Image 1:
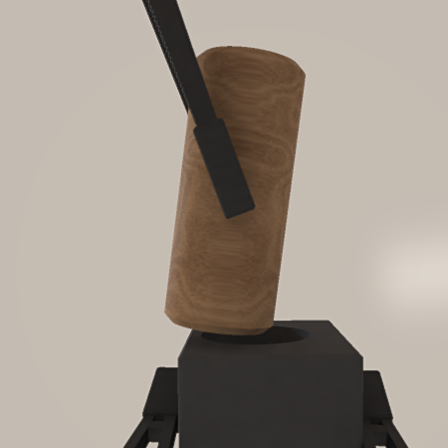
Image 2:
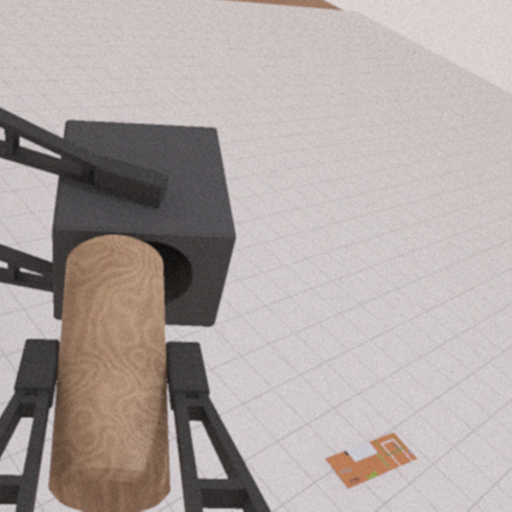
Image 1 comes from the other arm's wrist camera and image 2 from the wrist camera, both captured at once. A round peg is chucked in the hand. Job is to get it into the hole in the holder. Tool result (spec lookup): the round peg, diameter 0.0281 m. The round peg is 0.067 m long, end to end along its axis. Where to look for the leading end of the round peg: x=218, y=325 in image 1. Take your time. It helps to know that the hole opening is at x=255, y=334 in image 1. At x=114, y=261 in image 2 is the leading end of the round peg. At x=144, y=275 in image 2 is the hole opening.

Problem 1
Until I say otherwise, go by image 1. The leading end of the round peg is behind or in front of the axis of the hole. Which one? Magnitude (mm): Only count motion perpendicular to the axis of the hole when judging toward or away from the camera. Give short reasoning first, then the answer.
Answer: Image 1: tip at x=218, y=325, hole at x=255, y=334
Image 2: tip at x=114, y=261, hole at x=144, y=275
Let g be the gap along the axis, d the offset away from image 1's camera, and s the offset to the right in image 1
s ≈ -10.0 mm
In image 1 it looks 2.3 mm out along the axis: 0.99 g + 0.17 d + 0.01 s = 2.3
In image 2 it looks -8.6 mm across the axis (right is positive): 1.0 d - 0.09 s = -8.6
Solving: g = 4.1 mm, d = -9.5 mm
Answer: 9.5 mm in front
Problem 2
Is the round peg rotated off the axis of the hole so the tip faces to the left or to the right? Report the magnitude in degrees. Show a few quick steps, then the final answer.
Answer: Tip at x=218, y=325
50 mm back along its center line: x=242, y=130
If it were straight, that would be at x=216, y=128
The difference has a component of 26.0 px to the right
At about 3.96 px/mm, that's 26.0 / 3.96 = 6.6 mm
Its rear end leans asin(6.6 / 50) = 8° that way, so its tip points to the left
Answer: 8° left
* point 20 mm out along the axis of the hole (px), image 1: x=255, y=261
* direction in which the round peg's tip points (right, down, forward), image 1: [-0.13, 0.99, 0.06]
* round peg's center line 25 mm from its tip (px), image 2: x=113, y=335
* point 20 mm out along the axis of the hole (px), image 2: x=145, y=326
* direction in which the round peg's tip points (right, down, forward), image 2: [0.02, -0.77, 0.64]
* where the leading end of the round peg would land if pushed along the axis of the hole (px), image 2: x=114, y=251
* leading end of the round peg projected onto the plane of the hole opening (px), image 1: x=218, y=340
